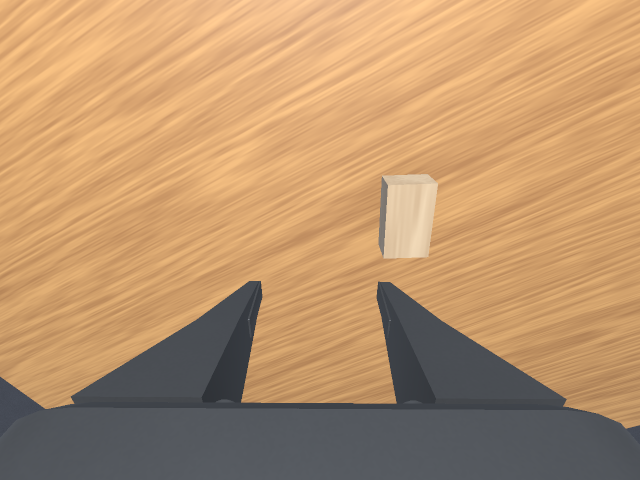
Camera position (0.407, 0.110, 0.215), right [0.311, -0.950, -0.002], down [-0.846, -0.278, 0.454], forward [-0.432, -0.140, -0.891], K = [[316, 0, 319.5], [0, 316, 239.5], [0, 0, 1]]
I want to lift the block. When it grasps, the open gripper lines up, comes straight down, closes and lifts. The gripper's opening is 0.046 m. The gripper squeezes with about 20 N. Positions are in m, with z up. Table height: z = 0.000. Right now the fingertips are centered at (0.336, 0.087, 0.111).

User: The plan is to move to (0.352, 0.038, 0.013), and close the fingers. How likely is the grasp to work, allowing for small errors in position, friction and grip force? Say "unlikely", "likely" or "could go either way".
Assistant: could go either way

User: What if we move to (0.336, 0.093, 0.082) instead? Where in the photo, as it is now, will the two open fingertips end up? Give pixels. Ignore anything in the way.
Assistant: (259, 249) and (355, 250)

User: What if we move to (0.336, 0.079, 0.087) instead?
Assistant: (286, 262) and (384, 263)
